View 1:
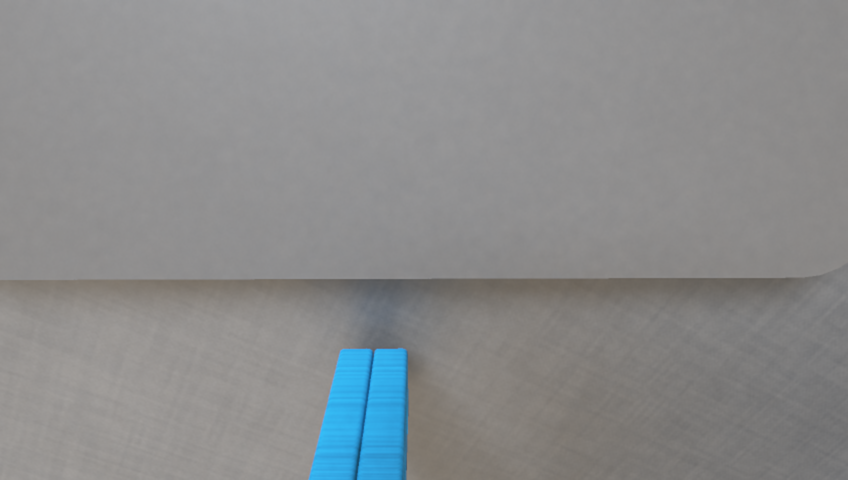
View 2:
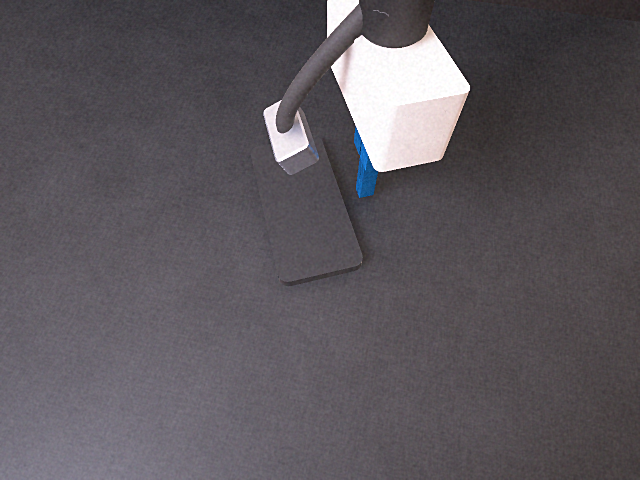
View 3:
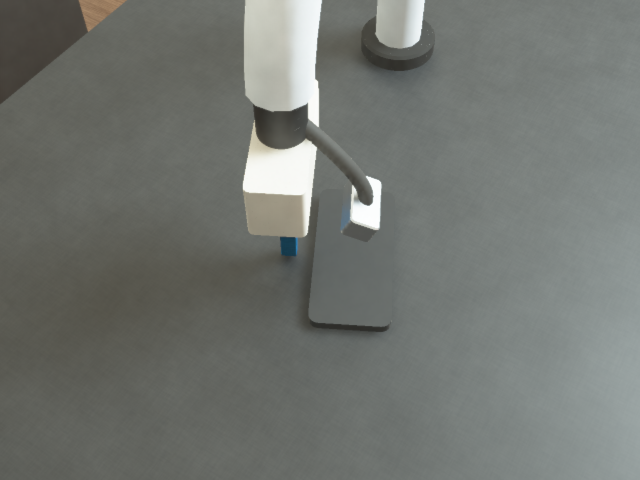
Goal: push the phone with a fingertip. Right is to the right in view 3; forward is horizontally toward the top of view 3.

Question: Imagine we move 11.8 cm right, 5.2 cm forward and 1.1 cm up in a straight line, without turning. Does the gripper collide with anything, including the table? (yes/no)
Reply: yes
